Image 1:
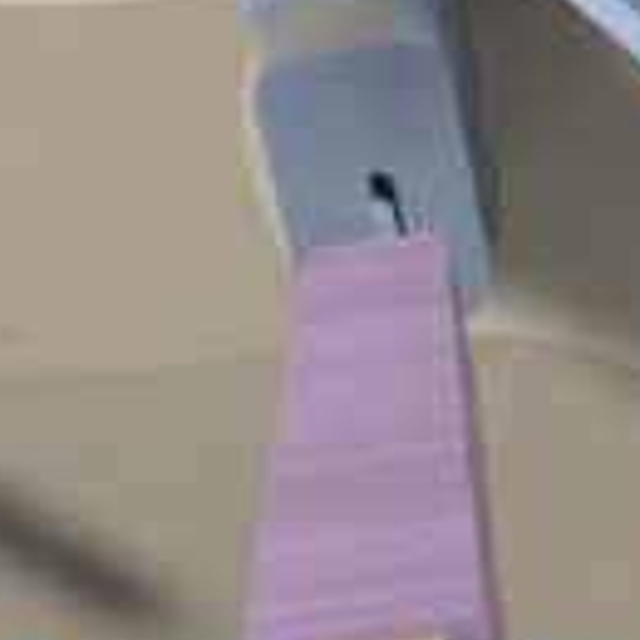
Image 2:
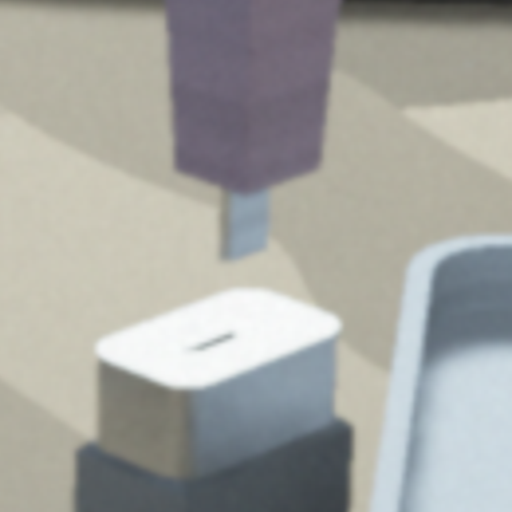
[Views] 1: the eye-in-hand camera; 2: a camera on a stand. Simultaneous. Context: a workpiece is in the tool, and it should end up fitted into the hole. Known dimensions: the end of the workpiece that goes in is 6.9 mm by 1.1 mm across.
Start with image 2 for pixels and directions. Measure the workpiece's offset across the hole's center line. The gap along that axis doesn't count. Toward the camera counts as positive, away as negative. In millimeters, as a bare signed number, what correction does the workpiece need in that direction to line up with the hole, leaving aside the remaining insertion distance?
2.2
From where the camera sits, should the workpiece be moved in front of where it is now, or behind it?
in front
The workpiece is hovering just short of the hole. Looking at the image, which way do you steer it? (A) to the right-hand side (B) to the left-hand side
B
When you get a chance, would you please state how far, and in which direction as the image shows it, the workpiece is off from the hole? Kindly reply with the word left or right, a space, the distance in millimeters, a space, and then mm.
right 3.0 mm
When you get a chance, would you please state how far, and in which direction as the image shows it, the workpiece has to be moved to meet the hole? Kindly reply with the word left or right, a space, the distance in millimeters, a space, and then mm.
left 3.0 mm
